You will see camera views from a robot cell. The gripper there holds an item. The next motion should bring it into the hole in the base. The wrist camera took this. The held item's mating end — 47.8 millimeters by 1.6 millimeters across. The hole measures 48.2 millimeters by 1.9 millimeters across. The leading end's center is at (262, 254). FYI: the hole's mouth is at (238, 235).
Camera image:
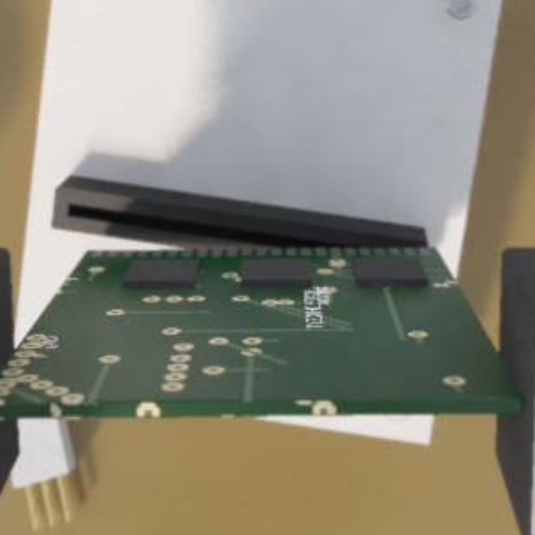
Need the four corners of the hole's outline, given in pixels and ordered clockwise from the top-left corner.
(69, 203), (410, 254), (408, 267), (67, 216)
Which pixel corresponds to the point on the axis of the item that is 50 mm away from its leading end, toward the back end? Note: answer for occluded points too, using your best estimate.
(253, 384)
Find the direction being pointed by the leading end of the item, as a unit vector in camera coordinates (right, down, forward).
[-0.02, -0.06, 1.00]
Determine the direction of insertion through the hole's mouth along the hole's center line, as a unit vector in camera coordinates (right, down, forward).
[0.04, -0.13, 0.99]
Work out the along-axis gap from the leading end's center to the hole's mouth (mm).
1.8 mm
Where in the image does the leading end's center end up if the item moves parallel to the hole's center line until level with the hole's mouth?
(263, 250)
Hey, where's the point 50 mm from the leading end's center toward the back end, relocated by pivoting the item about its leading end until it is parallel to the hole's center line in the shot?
(217, 420)
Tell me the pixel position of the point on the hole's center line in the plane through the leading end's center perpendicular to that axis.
(237, 239)
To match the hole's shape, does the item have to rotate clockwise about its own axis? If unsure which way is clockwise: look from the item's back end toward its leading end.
Yes
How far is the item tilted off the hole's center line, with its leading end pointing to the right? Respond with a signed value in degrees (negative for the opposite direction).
-3
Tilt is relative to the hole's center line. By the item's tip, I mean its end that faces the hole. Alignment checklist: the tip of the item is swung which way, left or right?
left
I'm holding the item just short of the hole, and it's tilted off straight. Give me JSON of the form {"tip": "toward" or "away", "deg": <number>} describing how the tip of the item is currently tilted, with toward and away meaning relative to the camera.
{"tip": "away", "deg": 5}
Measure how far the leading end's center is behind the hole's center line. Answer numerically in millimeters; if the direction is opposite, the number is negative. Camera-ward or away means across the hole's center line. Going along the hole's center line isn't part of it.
+1.0
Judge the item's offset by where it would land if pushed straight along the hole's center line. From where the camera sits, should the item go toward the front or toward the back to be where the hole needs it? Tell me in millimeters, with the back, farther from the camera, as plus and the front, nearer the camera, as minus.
-1.0 mm
